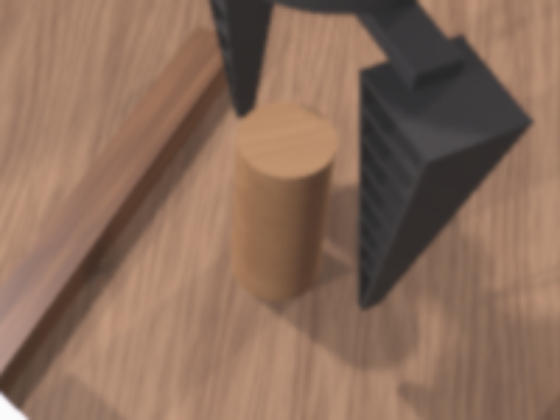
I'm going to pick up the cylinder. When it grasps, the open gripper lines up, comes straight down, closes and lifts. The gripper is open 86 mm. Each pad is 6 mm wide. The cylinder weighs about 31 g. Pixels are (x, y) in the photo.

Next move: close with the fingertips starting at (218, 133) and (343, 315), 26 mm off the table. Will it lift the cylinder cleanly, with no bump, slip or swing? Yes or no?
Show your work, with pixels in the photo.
Way in: clear.
The fingers overlap it by 41 mm from their tips.
Width at the pads: 30 mm
Once gripped, the pads press on it head-on.
Weight: about 31 g
Center of mass: (281, 205), 1 mm horizontally from the middle of where it's gripped
The pads can hold that.
Answer: Yes
